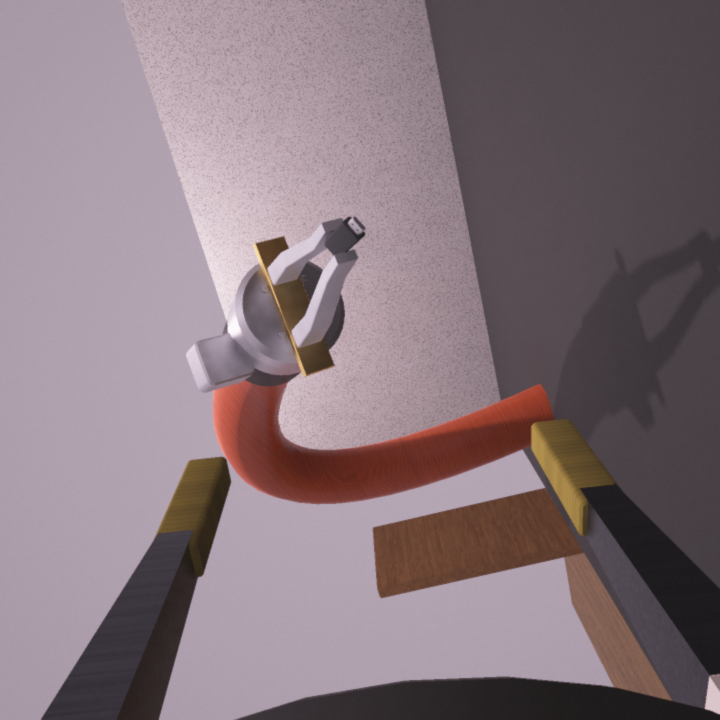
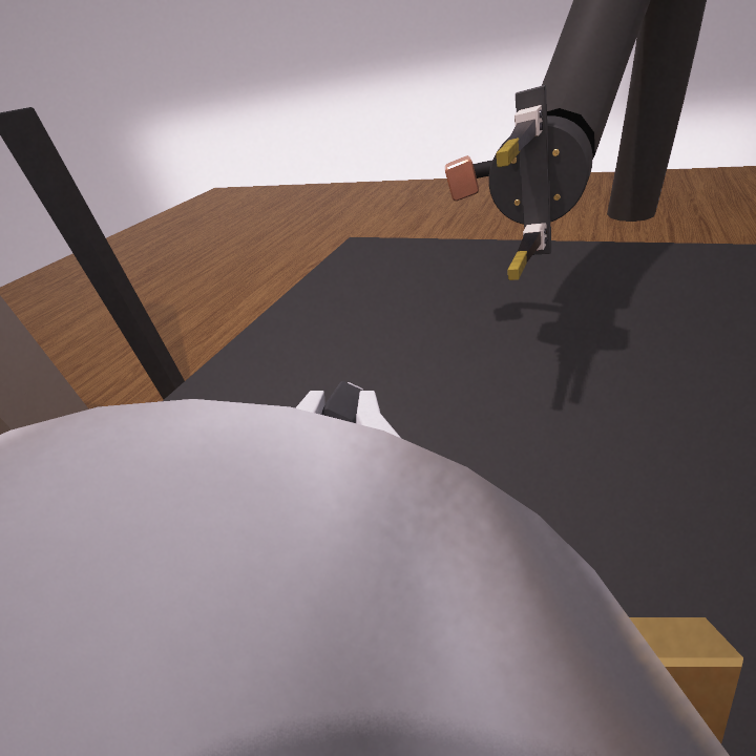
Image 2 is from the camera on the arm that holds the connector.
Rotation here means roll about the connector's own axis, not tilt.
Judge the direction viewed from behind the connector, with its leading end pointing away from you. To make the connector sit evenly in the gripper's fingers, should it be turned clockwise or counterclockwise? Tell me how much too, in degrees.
counterclockwise, 24°
